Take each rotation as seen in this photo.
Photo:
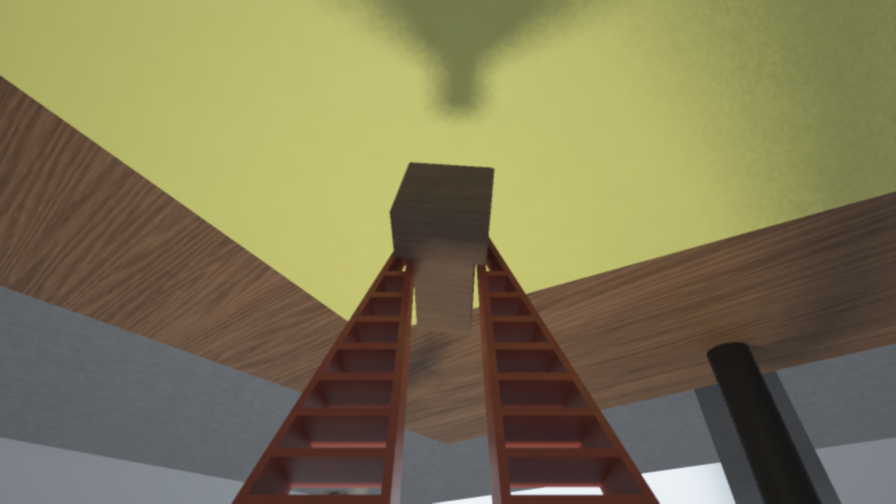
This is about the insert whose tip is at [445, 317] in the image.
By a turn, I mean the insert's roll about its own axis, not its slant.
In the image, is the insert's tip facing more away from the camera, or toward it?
away
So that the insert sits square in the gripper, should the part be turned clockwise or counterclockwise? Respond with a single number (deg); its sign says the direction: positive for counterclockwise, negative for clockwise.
8
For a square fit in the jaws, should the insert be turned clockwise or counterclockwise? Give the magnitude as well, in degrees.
8° counterclockwise
